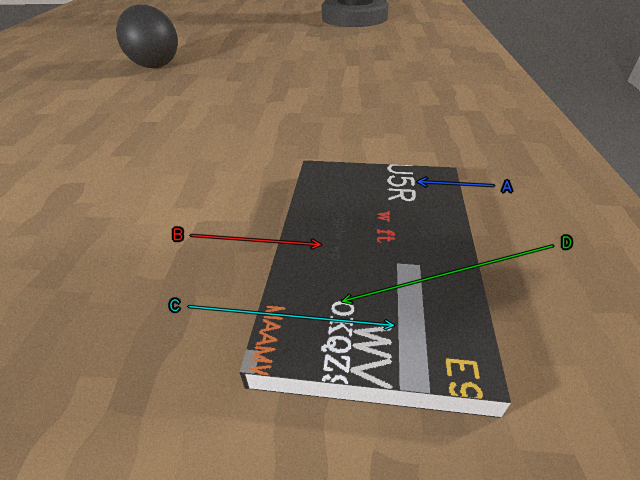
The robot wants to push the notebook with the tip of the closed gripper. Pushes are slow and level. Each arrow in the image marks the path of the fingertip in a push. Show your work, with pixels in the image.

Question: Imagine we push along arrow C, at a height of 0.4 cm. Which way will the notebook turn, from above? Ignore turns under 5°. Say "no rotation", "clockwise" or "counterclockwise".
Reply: Center of mass: [374, 253]
Path: [188, 306] to [393, 325]
Looking along the push, its line passes 4.0 cm right of the center of mass.
Pushing on the right turns it counterclockwise.
Answer: counterclockwise
